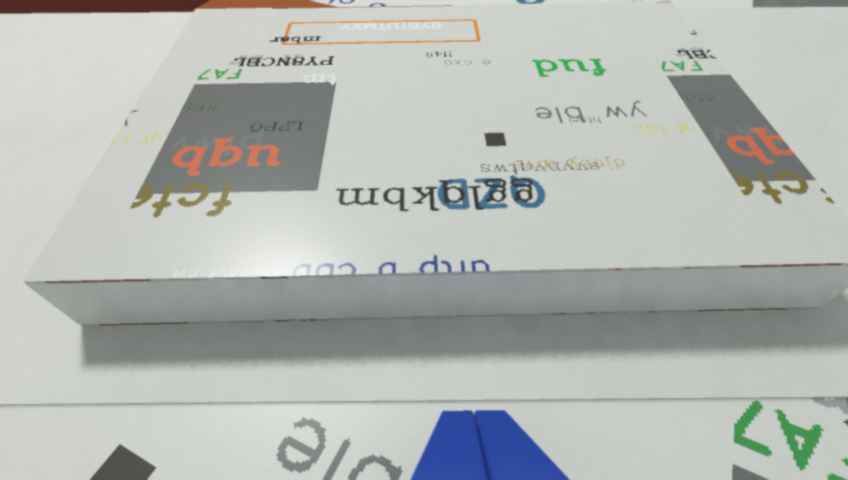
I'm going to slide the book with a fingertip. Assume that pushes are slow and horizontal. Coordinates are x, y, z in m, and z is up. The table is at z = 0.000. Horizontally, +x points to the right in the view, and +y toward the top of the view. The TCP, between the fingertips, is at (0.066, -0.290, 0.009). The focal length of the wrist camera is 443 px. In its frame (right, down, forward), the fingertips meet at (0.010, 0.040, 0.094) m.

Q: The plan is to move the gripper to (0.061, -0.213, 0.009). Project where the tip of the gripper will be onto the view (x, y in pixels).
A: (439, 175)

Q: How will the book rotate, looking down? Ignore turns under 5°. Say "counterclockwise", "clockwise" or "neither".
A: neither

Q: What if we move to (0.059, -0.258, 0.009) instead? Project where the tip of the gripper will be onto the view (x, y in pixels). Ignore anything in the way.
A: (438, 299)
